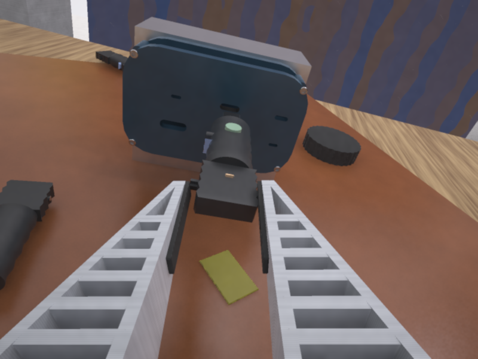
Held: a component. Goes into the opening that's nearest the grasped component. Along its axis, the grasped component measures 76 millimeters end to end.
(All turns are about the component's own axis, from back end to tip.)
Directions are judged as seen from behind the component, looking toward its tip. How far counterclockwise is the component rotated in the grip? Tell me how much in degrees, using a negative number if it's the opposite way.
-13
